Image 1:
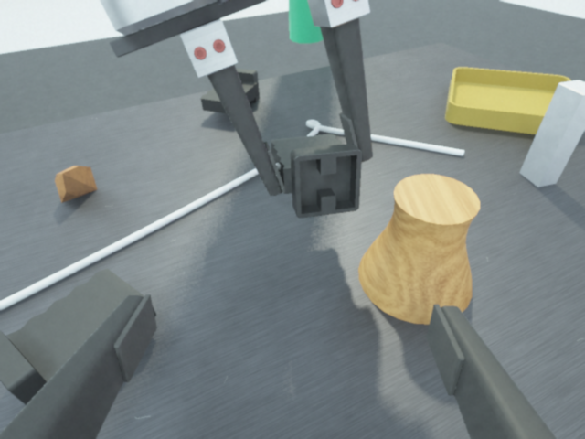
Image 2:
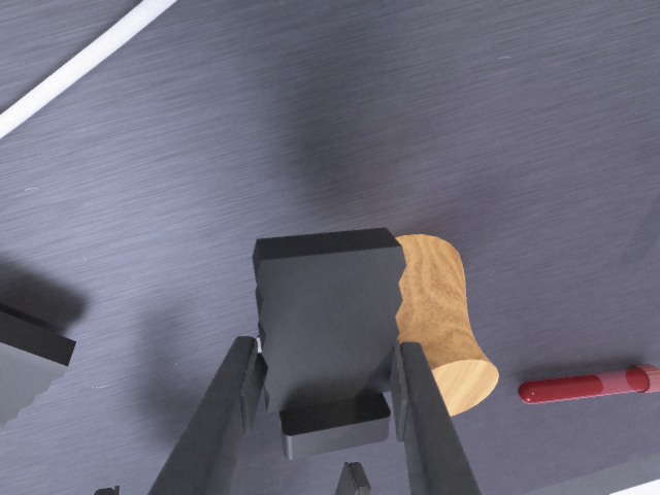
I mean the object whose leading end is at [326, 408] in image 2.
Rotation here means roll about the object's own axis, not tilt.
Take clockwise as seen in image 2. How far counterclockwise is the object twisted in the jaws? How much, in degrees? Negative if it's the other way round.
15.6
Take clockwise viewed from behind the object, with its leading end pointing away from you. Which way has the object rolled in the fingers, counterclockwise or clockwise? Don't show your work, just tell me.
counterclockwise
